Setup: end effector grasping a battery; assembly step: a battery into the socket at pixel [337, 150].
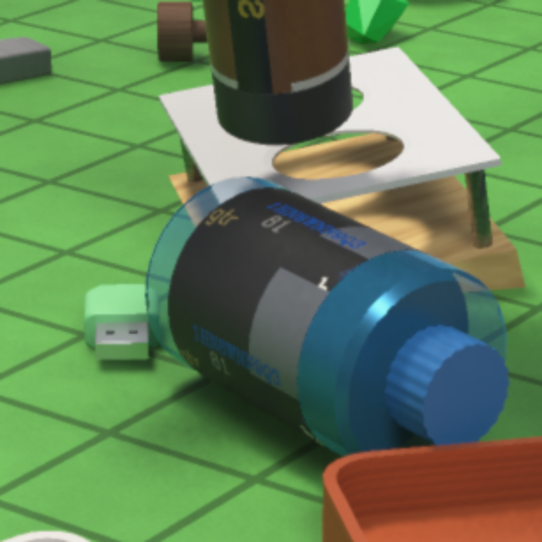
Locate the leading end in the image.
(285, 111)

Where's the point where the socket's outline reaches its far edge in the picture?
(333, 127)

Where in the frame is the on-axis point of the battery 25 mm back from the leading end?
(275, 17)

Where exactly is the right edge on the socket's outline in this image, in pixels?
(403, 140)

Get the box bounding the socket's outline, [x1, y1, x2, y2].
[271, 126, 403, 175]

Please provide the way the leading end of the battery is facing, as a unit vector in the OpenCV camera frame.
[0.06, 0.78, 0.62]

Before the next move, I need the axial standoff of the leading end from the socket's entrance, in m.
0.018 m

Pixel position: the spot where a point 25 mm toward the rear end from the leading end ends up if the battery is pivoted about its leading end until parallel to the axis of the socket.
(270, 11)

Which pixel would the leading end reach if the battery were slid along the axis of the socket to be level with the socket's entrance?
(296, 182)

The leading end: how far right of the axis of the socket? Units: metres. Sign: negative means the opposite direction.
-0.011

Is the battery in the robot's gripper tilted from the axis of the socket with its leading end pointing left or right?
left

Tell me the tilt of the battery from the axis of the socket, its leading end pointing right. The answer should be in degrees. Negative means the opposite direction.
-2

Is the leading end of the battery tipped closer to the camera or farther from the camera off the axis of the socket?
farther

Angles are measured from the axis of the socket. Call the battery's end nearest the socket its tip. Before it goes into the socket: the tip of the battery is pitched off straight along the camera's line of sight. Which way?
Away from the lens

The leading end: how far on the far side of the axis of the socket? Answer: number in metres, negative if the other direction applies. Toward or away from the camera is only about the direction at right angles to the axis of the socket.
-0.018
